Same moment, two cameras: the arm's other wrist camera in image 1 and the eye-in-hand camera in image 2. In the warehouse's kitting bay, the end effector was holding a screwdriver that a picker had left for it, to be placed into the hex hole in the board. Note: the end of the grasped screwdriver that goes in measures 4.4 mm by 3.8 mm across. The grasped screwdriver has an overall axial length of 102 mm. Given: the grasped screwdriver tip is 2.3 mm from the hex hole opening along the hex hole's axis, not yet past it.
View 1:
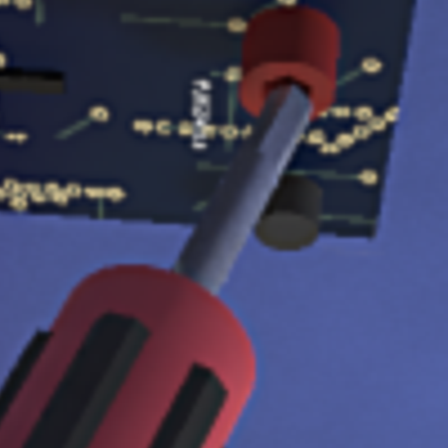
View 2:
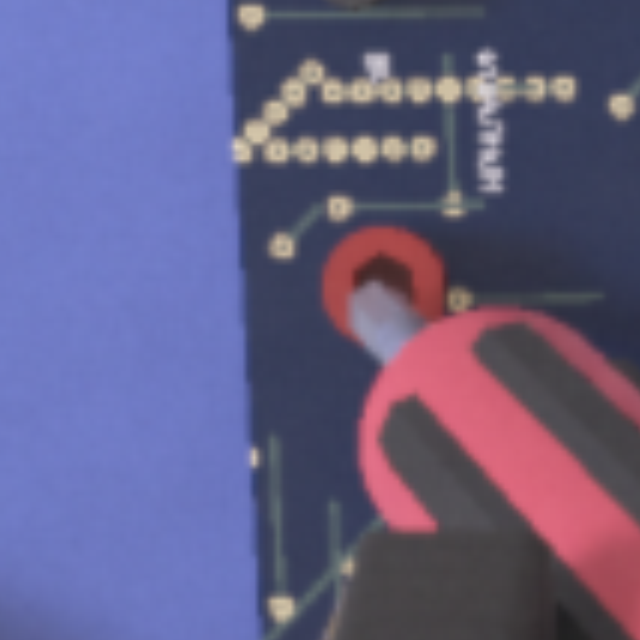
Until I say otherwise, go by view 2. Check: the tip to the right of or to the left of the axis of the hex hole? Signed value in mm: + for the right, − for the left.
-0.5
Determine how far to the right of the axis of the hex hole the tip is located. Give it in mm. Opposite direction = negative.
-0.5
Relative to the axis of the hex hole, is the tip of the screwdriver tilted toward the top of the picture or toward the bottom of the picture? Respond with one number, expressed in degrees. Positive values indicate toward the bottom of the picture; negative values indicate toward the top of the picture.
-13
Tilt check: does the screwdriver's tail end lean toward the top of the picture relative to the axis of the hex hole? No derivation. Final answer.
No
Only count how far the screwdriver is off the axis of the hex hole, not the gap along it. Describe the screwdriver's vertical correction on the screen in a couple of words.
Move it up
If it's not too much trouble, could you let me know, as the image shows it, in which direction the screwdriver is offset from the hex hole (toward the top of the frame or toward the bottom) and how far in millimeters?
Toward the bottom of the frame, 1.5 mm
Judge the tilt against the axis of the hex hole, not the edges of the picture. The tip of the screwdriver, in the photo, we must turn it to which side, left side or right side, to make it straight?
right
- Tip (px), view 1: (291, 103)
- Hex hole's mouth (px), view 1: (286, 93)
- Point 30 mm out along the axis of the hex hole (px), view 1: (262, 379)
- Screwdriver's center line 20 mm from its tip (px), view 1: (215, 242)
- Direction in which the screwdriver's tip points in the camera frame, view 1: [0.38, -0.75, 0.55]
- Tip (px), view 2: (374, 309)
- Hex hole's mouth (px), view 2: (383, 287)
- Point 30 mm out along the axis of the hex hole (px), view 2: (348, 288)
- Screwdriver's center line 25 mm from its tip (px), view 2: (459, 401)
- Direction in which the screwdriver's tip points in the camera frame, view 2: [-0.38, -0.34, 0.86]
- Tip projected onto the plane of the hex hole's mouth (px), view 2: (377, 308)
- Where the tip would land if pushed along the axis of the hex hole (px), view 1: (293, 82)
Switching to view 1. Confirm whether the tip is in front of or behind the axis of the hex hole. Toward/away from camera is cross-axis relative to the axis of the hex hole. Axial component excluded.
In front
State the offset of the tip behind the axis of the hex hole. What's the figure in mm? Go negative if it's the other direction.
-1.5
